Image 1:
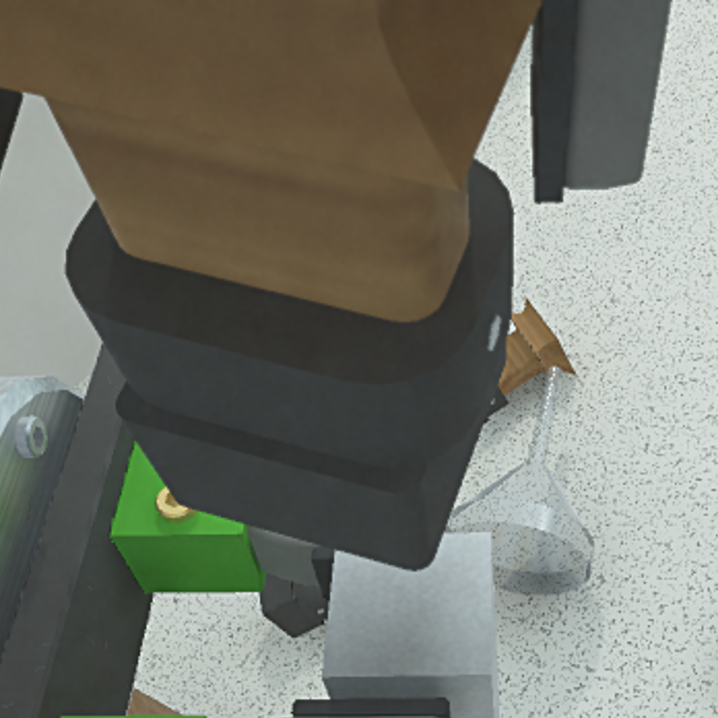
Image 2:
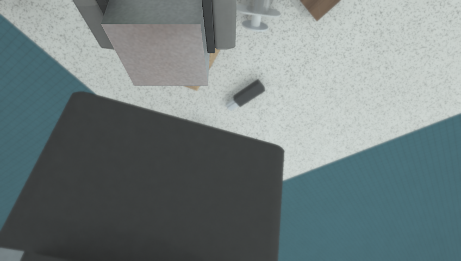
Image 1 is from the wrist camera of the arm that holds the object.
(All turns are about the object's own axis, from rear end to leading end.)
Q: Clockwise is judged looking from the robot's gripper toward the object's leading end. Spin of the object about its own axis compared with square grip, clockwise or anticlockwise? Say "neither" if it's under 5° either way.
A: Clockwise

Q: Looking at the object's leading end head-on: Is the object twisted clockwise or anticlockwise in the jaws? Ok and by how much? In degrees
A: Anticlockwise, 17°

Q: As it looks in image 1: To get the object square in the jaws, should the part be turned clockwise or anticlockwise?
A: Anticlockwise

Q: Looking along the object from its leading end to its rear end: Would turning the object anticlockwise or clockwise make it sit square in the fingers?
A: Clockwise
